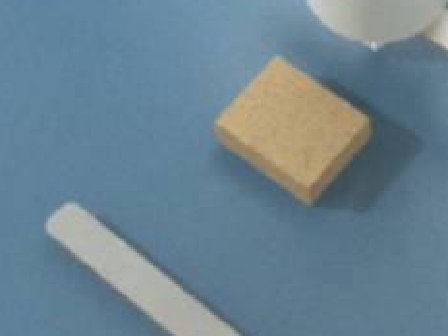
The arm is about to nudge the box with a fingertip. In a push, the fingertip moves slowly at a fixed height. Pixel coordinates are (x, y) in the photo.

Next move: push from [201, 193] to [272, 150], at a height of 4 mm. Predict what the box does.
It slides along with almost no turn.
